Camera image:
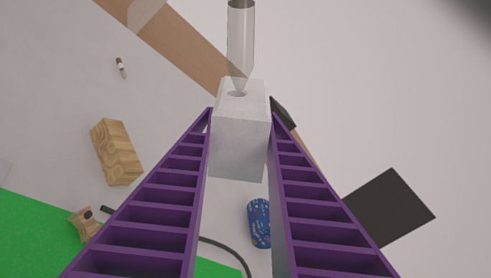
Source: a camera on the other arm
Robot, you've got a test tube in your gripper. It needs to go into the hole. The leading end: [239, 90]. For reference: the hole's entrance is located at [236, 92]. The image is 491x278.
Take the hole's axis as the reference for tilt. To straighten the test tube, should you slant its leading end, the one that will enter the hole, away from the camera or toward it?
away
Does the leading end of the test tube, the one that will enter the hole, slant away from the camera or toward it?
toward
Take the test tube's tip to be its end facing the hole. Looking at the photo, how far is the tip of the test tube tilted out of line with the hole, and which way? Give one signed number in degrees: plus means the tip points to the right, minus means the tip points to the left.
4.8°
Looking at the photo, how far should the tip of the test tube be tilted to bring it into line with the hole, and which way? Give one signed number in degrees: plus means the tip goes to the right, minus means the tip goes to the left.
-4.8°
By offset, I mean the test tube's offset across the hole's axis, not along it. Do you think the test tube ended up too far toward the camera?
Yes
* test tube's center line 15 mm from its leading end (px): [240, 40]
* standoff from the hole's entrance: 21.5 mm
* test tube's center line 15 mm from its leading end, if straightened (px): [245, 40]
